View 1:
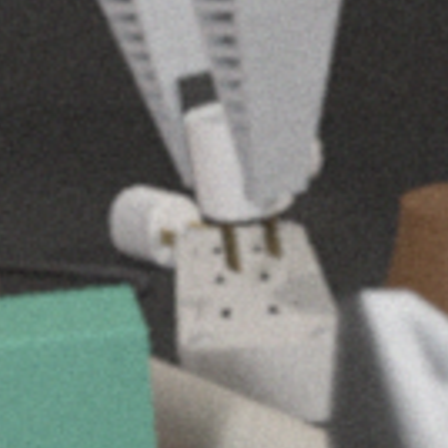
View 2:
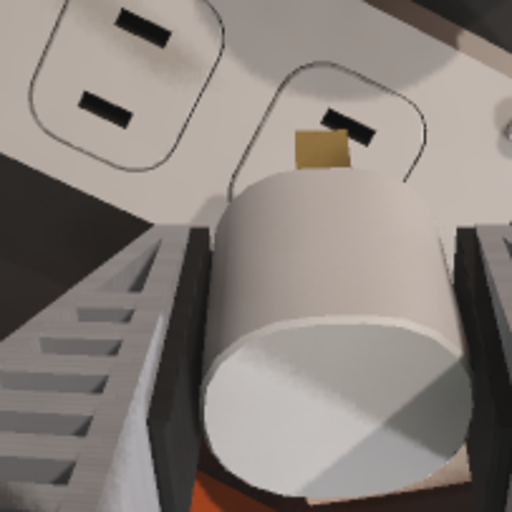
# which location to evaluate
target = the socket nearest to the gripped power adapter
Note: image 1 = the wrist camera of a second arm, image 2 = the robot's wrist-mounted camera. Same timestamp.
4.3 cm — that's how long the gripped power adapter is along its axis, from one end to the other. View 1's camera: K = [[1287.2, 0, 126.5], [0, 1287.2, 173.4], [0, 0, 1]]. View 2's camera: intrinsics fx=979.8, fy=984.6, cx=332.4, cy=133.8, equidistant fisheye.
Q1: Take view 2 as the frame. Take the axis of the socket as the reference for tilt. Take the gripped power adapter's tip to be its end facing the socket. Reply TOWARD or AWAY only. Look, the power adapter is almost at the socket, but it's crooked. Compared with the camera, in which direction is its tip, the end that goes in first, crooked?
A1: TOWARD
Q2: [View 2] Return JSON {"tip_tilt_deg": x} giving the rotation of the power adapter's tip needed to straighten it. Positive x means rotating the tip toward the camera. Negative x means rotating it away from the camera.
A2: {"tip_tilt_deg": -6.6}
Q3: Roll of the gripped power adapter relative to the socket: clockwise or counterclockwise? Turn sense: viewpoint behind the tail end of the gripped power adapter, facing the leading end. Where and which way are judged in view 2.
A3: counterclockwise
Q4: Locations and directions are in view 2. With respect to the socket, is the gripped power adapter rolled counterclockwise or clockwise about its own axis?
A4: counterclockwise
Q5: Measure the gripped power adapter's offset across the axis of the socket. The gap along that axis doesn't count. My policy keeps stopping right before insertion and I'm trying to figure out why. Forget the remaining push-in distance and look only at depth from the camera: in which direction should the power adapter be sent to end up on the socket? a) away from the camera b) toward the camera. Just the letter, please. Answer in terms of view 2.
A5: a
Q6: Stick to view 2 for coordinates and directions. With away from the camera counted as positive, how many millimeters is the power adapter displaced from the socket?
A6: -3.3 mm
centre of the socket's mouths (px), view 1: [249, 311]
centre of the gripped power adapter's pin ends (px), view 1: [254, 264]
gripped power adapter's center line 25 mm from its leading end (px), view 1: [240, 175]
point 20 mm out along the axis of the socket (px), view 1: [245, 238]
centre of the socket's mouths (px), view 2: [326, 166]
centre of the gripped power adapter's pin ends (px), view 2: [320, 179]
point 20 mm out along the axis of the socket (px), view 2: [333, 230]
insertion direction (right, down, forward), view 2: [-0.04, -0.36, 0.93]
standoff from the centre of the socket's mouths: 12.0 mm
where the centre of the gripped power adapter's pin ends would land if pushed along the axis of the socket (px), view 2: [317, 144]
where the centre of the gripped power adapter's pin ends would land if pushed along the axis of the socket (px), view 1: [257, 307]
